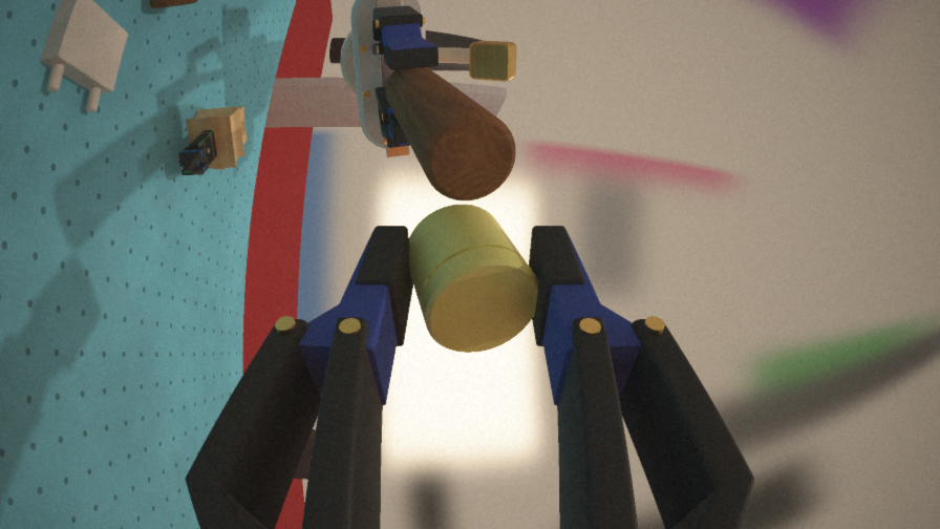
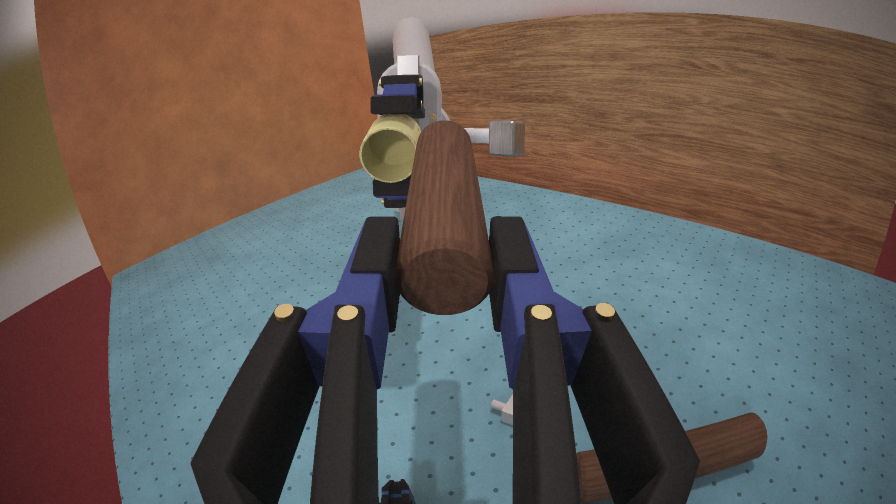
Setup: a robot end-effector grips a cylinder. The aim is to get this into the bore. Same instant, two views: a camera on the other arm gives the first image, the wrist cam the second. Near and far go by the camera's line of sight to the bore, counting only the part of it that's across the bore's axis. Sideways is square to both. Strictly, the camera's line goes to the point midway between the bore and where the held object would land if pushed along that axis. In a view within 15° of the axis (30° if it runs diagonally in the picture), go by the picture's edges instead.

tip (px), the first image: [473, 160]
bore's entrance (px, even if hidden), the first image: [455, 248]
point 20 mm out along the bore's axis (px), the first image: [441, 219]
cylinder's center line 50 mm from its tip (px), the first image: [436, 117]
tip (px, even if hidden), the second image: [444, 144]
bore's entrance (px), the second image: [388, 156]
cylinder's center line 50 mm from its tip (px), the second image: [444, 186]
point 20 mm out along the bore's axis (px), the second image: [383, 171]
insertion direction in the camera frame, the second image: [-0.01, -0.58, 0.82]
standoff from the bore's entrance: 0.1 mm
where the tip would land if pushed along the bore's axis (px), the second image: [444, 144]
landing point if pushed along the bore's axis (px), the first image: [473, 160]
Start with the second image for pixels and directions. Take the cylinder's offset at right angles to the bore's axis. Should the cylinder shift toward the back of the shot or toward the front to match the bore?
Toward the back
